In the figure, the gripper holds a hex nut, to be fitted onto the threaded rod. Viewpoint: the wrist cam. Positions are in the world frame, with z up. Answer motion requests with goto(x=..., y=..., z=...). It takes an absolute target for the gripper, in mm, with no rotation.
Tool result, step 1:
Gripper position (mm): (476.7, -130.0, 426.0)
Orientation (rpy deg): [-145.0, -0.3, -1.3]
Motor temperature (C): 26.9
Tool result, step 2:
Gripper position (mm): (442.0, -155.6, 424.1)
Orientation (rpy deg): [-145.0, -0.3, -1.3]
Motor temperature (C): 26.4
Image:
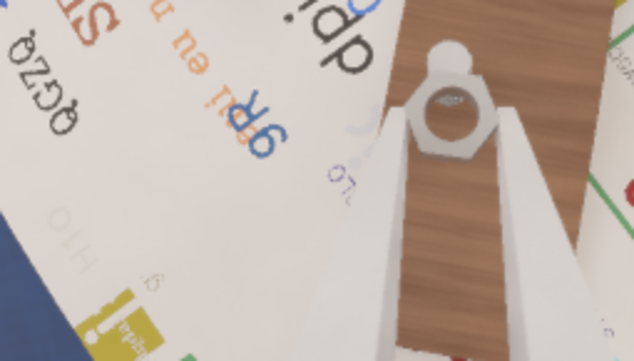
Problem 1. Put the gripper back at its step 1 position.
goto(x=476.7, y=-130.0, z=426.0)
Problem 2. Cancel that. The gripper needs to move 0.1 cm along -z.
goto(x=442.0, y=-155.6, z=423.1)
